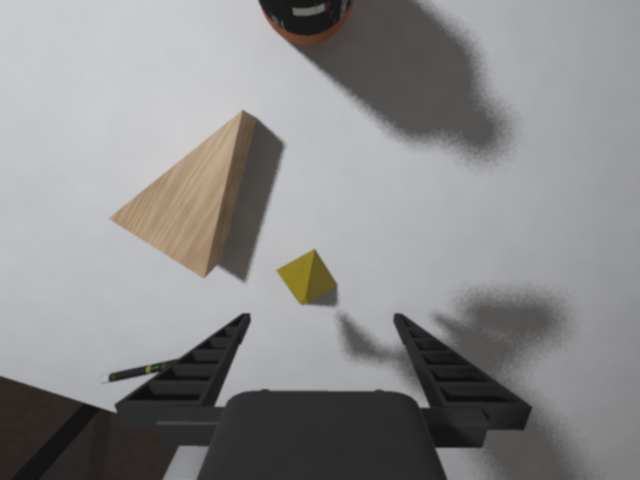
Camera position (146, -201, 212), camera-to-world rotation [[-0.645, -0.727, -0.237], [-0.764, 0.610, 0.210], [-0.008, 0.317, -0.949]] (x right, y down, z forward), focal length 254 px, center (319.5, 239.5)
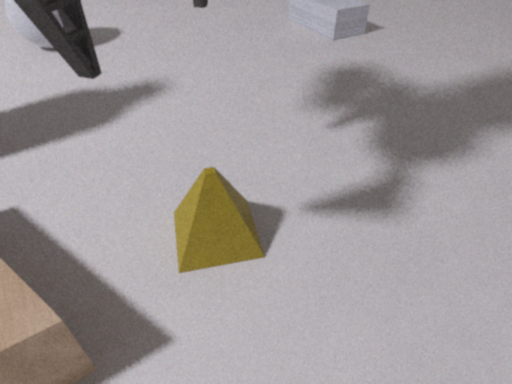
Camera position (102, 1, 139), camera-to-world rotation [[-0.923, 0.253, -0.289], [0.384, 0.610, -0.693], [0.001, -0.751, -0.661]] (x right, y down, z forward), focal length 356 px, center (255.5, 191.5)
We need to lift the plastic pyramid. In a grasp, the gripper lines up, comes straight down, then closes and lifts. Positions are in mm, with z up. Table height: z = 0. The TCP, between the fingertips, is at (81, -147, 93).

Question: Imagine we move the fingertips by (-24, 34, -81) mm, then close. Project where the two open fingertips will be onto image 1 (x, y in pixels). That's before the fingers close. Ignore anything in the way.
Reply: (266, 301) and (353, 301)

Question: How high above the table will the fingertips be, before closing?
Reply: 12 mm

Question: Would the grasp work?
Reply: No

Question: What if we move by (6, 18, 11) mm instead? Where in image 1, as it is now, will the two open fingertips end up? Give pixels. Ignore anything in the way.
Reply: (212, 341) and (362, 341)

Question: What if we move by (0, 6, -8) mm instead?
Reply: (247, 313) and (381, 313)

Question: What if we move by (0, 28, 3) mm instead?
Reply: (213, 348) and (353, 348)

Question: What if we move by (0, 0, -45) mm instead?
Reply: (267, 279) and (376, 279)

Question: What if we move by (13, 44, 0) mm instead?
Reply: (181, 344) and (317, 344)

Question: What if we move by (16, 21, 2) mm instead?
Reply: (202, 320) and (345, 320)

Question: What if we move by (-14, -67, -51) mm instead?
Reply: (352, 234) and (464, 234)

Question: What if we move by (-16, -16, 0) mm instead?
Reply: (292, 320) and (435, 320)
